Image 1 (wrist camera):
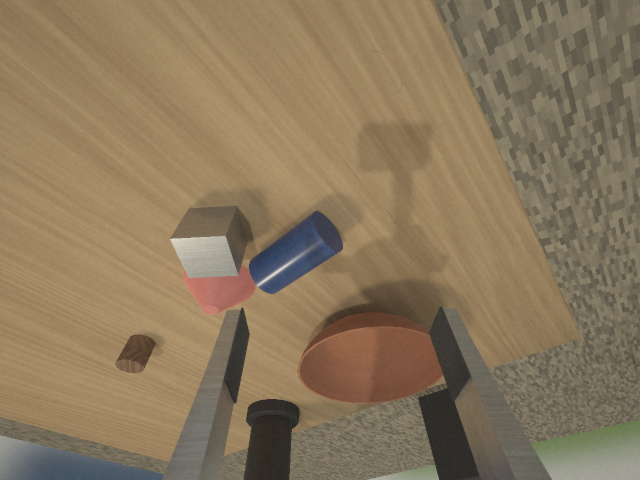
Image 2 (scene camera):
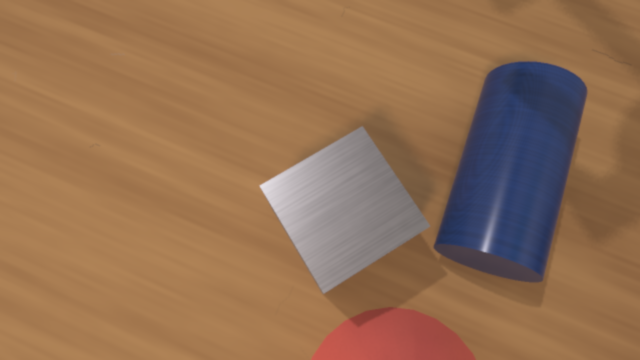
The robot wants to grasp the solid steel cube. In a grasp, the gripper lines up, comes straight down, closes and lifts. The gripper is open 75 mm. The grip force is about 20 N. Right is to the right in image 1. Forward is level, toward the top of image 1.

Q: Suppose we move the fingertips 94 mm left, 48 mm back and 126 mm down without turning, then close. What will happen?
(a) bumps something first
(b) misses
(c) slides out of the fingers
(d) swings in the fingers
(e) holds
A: e

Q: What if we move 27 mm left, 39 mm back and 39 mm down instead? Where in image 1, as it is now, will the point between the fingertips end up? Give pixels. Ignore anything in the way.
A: (286, 306)

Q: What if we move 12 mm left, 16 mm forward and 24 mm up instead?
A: (307, 354)

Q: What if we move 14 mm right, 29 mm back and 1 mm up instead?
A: (369, 361)
